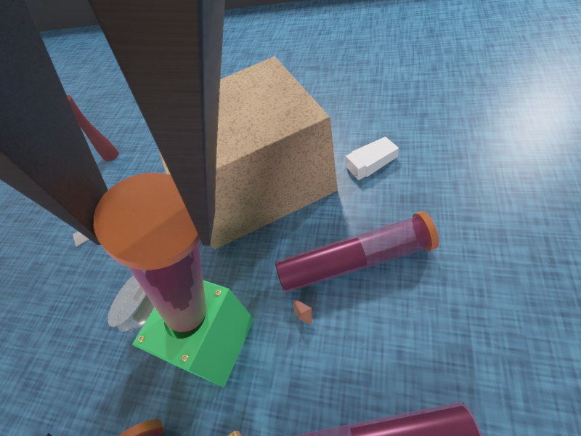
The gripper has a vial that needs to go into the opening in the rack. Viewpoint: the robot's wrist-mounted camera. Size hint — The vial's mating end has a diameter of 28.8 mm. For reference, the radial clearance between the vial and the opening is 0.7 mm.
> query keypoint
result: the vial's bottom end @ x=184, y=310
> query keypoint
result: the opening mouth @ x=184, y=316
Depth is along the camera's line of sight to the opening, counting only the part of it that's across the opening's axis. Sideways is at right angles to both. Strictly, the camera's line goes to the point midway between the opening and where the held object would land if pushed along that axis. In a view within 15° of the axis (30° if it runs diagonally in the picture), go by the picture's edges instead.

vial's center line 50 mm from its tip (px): x=176, y=288
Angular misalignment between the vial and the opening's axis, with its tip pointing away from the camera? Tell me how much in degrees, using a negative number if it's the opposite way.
21
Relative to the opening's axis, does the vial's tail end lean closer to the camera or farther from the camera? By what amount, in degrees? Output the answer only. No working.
closer, 21 deg
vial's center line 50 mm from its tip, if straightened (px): x=146, y=279
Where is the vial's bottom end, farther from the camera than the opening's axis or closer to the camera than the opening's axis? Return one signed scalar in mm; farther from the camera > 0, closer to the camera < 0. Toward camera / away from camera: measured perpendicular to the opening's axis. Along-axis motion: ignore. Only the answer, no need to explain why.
-0.5
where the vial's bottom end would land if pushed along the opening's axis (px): x=188, y=313
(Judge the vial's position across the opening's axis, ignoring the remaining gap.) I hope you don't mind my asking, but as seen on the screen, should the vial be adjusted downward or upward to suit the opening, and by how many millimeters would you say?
Downward, 3.0 mm
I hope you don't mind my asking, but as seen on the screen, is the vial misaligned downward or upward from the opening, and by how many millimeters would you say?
Upward, 3.0 mm
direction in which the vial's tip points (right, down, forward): [-0.18, 0.48, 0.86]
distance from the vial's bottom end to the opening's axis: 3.0 mm
